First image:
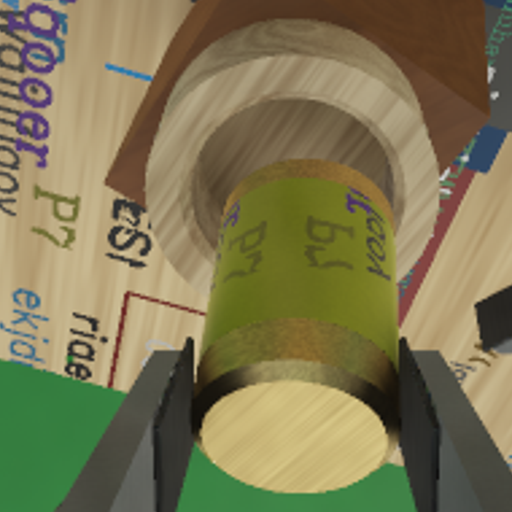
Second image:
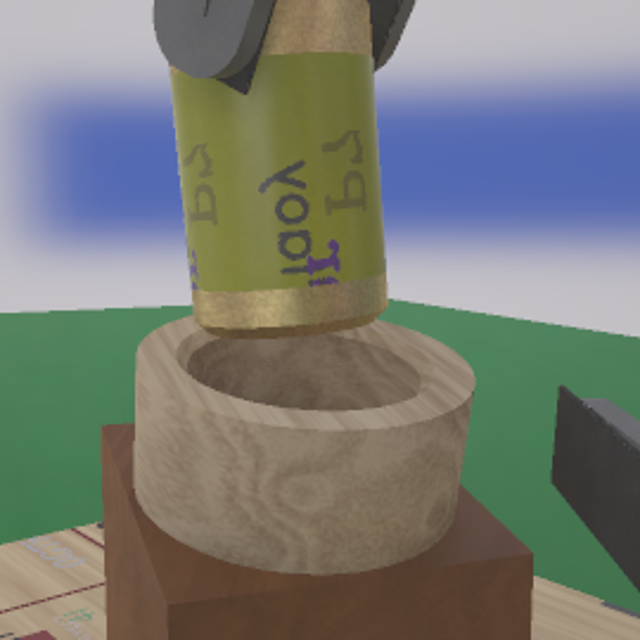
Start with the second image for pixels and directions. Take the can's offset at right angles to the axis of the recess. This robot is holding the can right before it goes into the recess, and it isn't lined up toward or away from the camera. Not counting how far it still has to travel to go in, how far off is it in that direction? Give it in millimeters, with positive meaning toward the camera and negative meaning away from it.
+2 mm
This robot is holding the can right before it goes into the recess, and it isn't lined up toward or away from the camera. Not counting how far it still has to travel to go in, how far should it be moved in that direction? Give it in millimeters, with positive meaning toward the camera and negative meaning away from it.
-2 mm
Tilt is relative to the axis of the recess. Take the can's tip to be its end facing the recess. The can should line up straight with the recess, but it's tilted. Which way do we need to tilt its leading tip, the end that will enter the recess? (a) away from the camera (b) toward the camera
a
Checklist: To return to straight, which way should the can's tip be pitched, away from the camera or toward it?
The tip should be pitched 10° away from the camera.
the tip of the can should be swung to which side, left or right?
left
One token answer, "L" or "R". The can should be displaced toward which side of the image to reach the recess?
R
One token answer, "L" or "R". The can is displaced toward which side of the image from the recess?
L
